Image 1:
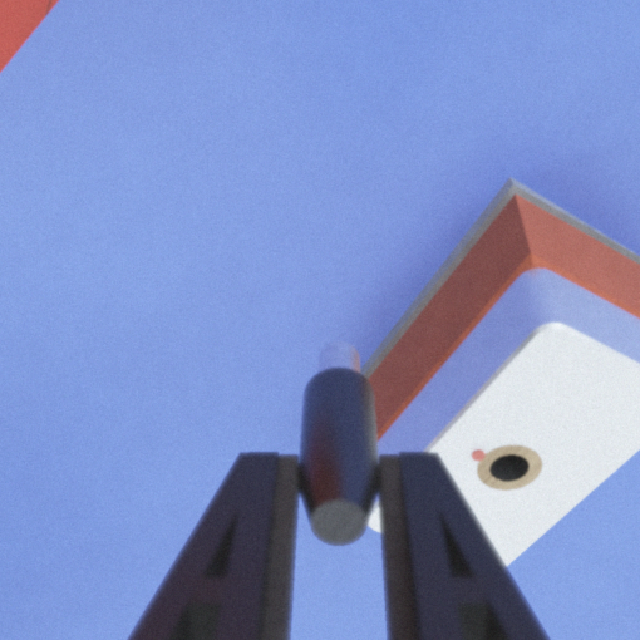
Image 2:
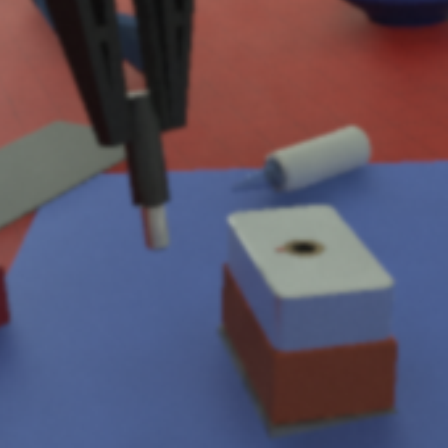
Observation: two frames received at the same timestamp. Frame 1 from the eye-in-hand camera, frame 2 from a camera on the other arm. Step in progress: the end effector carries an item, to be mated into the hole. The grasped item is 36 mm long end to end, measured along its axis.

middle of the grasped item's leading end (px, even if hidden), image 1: (338, 357)
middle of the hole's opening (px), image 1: (509, 468)
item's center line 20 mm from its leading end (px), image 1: (338, 438)
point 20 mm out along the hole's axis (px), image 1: (528, 575)
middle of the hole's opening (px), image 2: (304, 248)
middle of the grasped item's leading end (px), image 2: (158, 248)
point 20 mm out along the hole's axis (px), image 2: (306, 166)
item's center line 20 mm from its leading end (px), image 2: (146, 163)
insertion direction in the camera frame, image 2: [-0.03, 0.95, 0.31]
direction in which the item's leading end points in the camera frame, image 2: [0.12, 0.98, 0.18]
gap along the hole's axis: 0.1 cm
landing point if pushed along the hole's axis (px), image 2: (158, 251)
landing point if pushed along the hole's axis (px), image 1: (338, 354)
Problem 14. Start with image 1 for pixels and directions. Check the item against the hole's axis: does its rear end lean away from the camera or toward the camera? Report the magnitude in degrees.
11° toward
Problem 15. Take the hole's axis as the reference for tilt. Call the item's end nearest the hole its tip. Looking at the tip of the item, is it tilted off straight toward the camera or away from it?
Away
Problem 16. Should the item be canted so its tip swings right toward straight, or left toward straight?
Right
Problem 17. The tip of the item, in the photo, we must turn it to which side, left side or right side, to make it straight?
right
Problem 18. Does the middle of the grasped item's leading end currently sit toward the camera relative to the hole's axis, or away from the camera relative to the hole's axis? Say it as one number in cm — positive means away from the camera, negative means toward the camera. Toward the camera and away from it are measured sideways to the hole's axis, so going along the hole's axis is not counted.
-2.5
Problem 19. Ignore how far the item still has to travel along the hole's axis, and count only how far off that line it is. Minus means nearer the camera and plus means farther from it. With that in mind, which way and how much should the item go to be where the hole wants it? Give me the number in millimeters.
+25 mm
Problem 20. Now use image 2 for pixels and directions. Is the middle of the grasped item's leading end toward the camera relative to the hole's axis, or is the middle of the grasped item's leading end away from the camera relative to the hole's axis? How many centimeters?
0.2 cm toward
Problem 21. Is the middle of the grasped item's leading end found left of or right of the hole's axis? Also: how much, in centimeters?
3.3 cm left
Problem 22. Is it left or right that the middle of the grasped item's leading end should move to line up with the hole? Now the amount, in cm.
3.3 cm right
